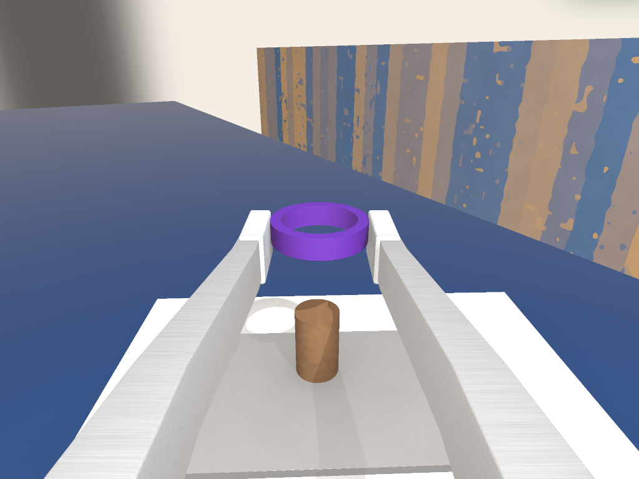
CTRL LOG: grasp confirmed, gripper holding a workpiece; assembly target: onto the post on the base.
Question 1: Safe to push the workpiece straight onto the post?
Yes. It's lined up and straight, so push it straight on.

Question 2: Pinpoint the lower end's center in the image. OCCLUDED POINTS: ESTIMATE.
(319, 239)

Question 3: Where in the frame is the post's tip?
(317, 311)

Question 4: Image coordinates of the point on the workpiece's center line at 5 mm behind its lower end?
(319, 226)

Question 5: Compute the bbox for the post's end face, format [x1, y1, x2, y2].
[294, 298, 339, 324]

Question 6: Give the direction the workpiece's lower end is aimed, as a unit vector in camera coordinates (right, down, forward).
[0.00, 0.91, 0.41]

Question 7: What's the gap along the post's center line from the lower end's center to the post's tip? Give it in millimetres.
31.4 mm

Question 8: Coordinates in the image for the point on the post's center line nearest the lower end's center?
(316, 239)

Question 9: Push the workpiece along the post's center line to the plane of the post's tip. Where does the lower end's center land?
(319, 311)
